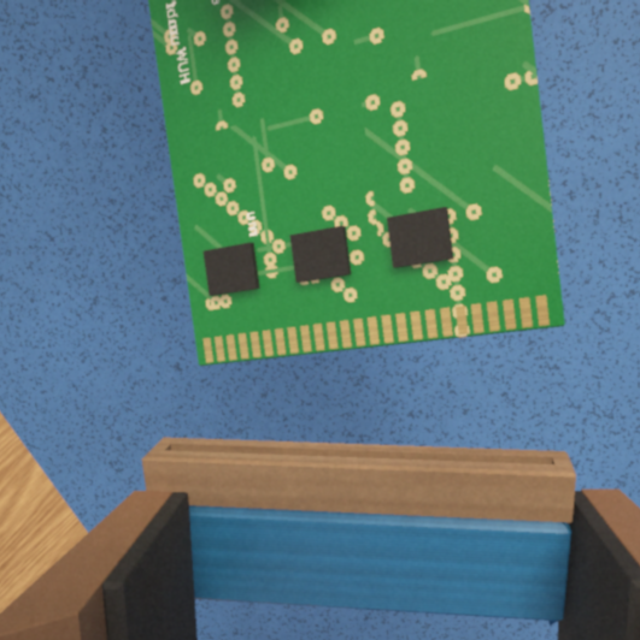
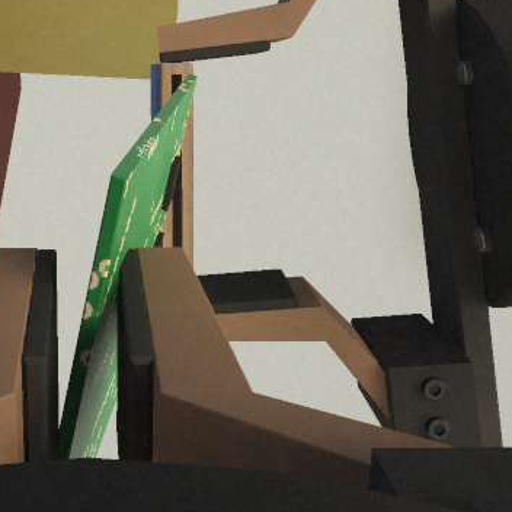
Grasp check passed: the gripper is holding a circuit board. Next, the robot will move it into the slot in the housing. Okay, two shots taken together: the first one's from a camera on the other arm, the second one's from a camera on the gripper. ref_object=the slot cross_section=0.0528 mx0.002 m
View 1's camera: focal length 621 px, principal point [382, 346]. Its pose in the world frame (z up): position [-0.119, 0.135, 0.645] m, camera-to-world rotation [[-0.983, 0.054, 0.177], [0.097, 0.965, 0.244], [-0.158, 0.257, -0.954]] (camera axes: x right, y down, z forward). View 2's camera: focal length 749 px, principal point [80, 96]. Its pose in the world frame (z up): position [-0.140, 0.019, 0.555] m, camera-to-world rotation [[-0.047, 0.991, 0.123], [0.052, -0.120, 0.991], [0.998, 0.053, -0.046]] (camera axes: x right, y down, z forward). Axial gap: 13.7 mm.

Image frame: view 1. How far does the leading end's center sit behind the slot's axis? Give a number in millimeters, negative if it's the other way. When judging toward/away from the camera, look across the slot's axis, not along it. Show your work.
Leading end at [364, 347], slot at [354, 453]
Gap along the axis ≈ 13.7 mm
Pushed straight in, it lands at [366, 440]
Its miss has a component of 13.4 px away from the viewer
Scale that way ≈ 3.24 px/mm
Offset = 13.4 / 3.24 = 4.1 mm
=> 4.1
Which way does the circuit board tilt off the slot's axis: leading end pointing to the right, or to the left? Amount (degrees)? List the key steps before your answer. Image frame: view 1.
Leading end at [364, 347]
30 mm back along its center line: [336, 125]
If it were straight, that would be at [360, 111]
The difference has a component of 24.1 px to the left
At about 7.87 px/mm, that's 24.1 / 7.87 = 3.1 mm
Its tail end leans asin(3.1 / 30) = 6° that way, so its leading end points to the right
=> 6° right
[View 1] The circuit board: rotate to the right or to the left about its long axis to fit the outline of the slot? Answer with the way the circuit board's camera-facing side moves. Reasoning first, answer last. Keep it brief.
Across its leading end, its midline runs from [205, 365] to [559, 326]
Matched to the slot, that would run from [186, 369] to [557, 325]
So it's rolled about 12° to the left
=> Right
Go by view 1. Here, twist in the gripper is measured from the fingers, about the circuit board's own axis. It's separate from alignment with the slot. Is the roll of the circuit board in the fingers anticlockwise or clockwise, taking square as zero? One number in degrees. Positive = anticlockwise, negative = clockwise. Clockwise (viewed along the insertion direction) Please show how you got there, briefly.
Across its leading end, its midline runs from [205, 365] to [559, 326]
Square in the fingers, that would run from [187, 368] to [557, 325]
So it's rolled about 11° clockwise
=> -11
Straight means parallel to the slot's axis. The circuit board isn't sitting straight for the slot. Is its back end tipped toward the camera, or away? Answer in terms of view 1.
Away
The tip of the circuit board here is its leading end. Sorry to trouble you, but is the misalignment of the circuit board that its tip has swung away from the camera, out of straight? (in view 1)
No
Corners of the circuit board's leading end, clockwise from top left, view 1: [202, 365], [208, 364], [559, 326], [559, 327]
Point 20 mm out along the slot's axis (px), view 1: [350, 310]
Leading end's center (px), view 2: [162, 210]
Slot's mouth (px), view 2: [177, 203]
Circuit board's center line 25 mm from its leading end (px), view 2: [140, 261]
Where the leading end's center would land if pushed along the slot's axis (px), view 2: [156, 198]
